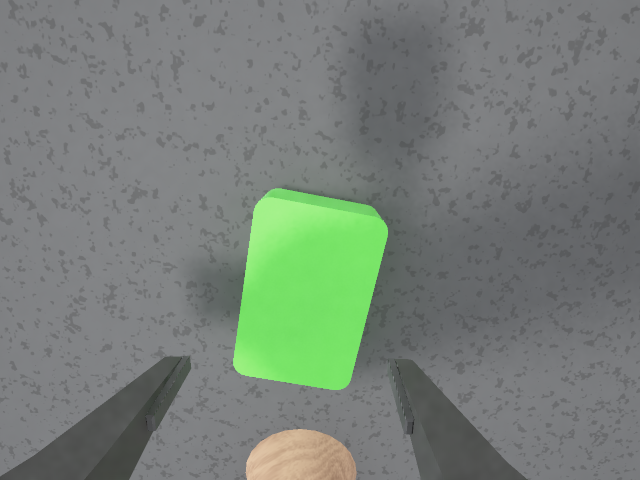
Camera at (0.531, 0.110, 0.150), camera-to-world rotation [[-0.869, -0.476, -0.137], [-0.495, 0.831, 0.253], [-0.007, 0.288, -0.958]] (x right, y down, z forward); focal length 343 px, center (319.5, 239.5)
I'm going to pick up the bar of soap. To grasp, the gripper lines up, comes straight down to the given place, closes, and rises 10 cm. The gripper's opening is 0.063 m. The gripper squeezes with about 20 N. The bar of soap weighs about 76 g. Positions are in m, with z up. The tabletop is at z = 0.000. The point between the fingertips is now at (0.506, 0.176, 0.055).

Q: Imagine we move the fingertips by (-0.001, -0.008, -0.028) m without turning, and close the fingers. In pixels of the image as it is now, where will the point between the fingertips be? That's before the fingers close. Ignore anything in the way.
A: (306, 304)

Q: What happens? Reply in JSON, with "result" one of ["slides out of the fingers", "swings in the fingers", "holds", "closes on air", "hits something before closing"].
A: {"result": "closes on air"}
